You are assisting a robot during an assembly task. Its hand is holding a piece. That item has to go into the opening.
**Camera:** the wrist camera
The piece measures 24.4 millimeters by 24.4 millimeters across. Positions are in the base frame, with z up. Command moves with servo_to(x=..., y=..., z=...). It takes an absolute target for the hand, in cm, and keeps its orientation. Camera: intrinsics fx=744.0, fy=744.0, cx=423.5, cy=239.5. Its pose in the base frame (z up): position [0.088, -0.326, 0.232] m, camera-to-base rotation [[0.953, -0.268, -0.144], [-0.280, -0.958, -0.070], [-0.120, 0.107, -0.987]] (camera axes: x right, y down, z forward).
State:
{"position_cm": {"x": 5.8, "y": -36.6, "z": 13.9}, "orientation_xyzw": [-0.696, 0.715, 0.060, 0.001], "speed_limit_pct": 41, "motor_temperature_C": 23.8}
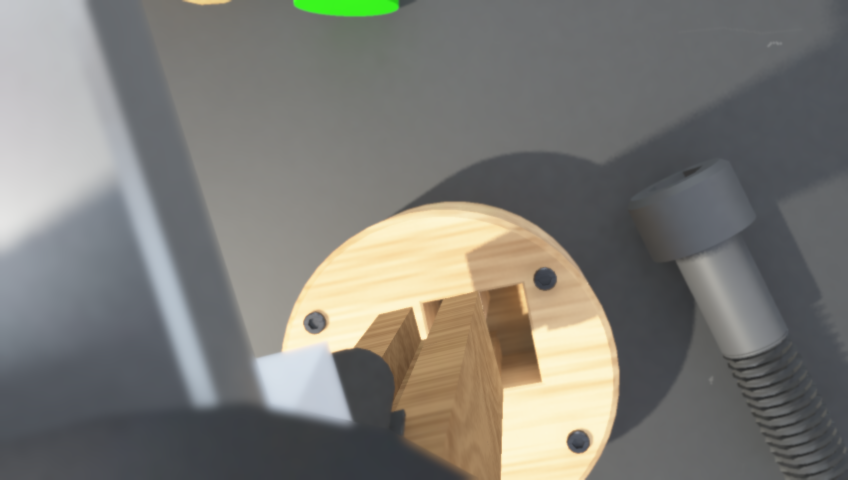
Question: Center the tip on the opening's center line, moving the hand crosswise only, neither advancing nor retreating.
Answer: servo_to(x=6.5, y=-37.3, z=13.9)
